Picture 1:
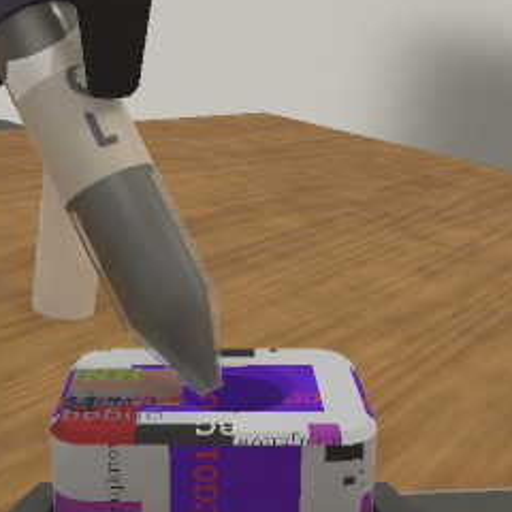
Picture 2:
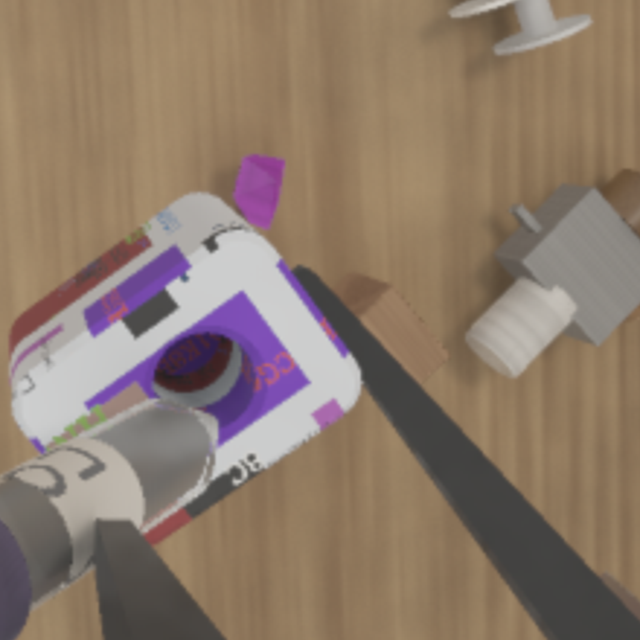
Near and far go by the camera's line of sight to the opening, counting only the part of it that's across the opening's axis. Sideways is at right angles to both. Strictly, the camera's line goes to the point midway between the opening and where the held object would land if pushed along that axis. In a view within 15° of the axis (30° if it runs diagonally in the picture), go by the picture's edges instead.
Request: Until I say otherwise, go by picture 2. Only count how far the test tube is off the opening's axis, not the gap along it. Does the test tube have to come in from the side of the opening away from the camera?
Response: Yes
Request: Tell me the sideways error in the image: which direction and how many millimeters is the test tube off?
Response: Left, 3.0 mm
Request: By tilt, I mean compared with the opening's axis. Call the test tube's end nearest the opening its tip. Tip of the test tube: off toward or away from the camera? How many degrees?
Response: Away, 19°
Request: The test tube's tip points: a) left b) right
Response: b
